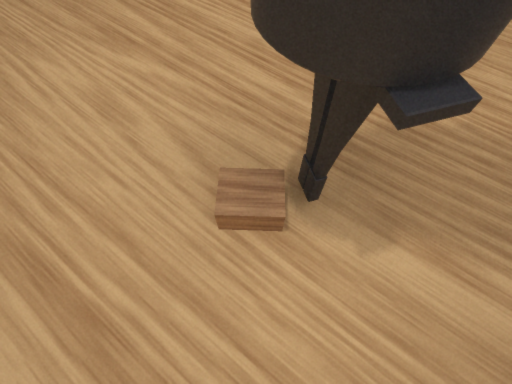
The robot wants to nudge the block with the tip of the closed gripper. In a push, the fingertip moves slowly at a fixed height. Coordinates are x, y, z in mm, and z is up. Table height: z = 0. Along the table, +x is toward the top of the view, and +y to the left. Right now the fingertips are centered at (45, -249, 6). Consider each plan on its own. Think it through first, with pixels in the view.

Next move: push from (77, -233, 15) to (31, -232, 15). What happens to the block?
Center of mass: (251, 199)
Path: (283, 141) to (283, 199)
Looking along the push, its line passes 20 mm left of the center of mass.
Pushing on the left turns it clockwise.
Answer: It slides, and turns clockwise by about 45° (seen from above).

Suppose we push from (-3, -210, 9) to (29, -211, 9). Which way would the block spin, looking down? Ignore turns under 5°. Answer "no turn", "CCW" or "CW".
Center of mass: (251, 199)
Path: (248, 257) to (251, 206)
The line of the push goes through the center of mass.
That leaves almost no lever to turn it.
Answer: no turn
